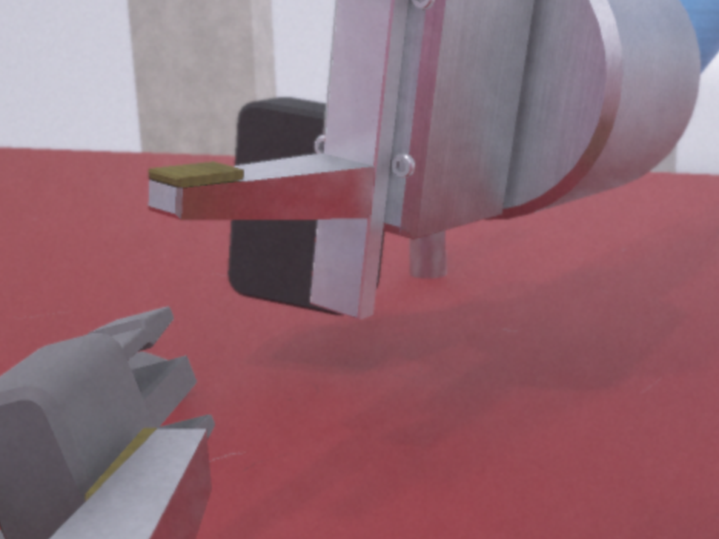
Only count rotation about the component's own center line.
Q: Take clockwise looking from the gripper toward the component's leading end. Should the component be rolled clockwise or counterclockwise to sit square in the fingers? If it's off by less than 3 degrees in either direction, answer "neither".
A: clockwise

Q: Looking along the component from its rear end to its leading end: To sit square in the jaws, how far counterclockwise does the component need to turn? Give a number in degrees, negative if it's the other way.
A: -15

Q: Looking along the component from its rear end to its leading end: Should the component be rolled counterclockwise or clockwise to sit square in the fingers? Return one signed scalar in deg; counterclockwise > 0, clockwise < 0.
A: -15

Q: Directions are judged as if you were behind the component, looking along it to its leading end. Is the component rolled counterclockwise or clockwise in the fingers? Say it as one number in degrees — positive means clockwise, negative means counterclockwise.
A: -15
